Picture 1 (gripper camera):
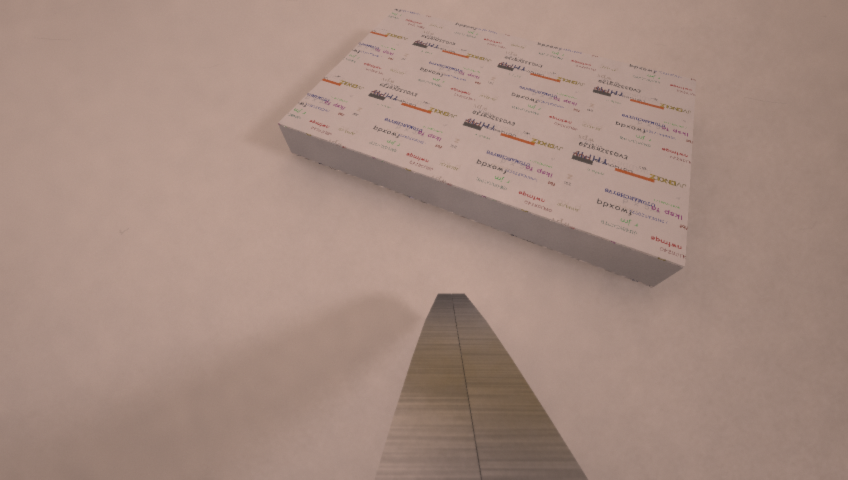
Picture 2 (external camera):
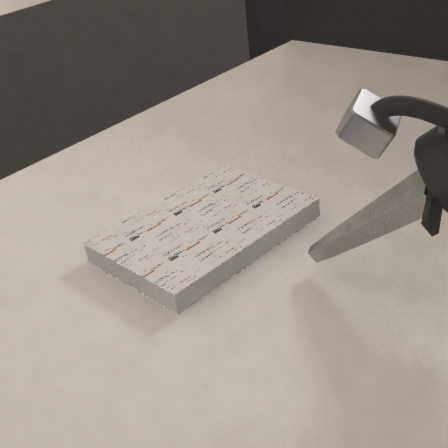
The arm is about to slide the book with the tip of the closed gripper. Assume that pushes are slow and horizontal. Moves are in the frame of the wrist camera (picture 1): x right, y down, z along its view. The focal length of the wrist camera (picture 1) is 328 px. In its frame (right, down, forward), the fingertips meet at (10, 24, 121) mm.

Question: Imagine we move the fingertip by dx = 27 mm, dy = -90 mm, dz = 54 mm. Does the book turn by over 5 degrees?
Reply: No

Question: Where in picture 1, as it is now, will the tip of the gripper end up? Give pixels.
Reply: (492, 115)

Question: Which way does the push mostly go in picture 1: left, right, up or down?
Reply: up

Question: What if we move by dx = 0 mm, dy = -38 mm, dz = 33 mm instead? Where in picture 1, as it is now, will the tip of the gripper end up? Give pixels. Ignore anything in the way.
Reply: (444, 211)

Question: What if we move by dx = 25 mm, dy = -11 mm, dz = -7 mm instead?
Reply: (525, 277)

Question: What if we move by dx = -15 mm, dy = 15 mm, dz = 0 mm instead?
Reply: (410, 346)
